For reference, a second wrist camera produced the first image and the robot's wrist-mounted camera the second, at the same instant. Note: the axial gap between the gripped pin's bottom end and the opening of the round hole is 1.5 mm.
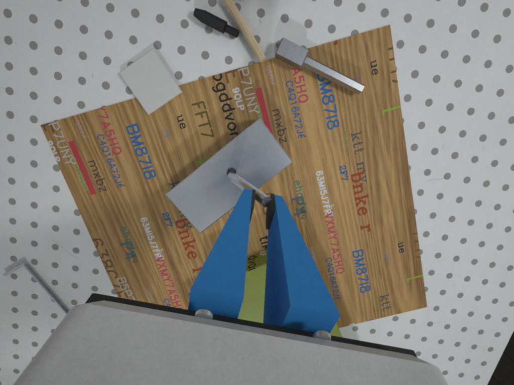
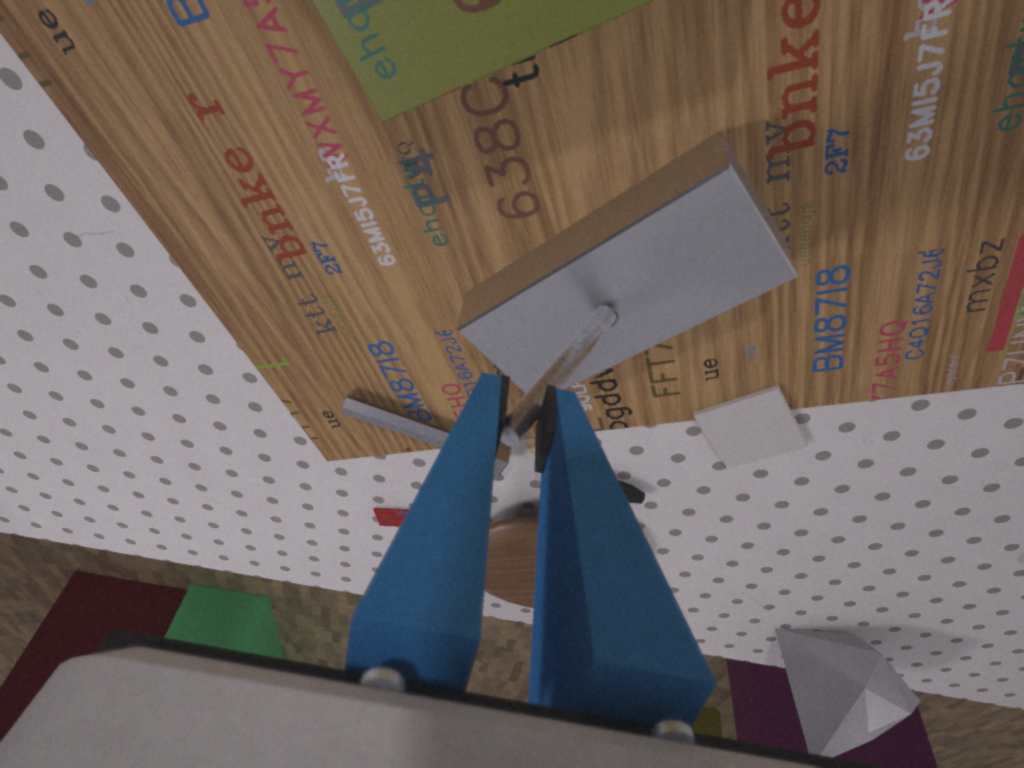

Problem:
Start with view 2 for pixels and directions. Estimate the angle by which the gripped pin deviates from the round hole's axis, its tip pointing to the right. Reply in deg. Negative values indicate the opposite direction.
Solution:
23
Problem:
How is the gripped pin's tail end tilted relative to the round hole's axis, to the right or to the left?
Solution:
Left
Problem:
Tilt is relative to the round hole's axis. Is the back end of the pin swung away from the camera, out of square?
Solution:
No
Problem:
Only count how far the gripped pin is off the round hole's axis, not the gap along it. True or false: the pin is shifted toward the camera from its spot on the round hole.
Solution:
True
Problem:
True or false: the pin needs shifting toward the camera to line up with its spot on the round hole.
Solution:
False
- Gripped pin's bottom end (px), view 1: (231, 176)
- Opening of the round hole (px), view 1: (231, 172)
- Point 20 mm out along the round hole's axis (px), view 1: (229, 176)
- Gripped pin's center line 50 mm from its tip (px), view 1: (258, 195)
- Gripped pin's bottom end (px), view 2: (605, 314)
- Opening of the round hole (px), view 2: (606, 318)
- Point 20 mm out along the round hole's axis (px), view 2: (606, 361)
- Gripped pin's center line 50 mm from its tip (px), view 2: (530, 407)
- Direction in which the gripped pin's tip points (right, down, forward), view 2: [0.49, -0.55, 0.67]
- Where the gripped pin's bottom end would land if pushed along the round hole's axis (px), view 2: (605, 311)
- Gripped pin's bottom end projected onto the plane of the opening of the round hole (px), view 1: (231, 175)
